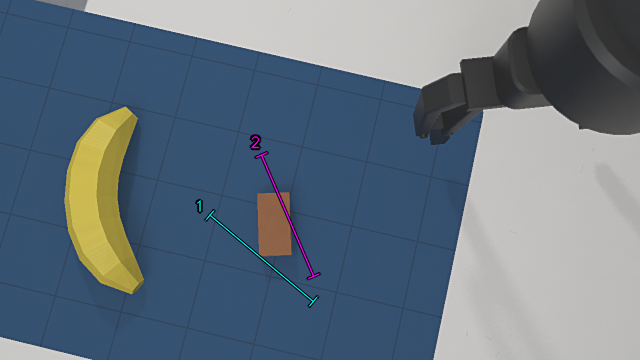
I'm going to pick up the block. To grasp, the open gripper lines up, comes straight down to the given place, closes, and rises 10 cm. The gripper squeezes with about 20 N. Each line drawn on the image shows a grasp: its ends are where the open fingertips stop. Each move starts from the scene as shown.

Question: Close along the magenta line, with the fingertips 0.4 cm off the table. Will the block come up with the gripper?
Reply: No.

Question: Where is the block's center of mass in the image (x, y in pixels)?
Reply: [274, 224]

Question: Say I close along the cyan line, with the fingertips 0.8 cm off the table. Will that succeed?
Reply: No
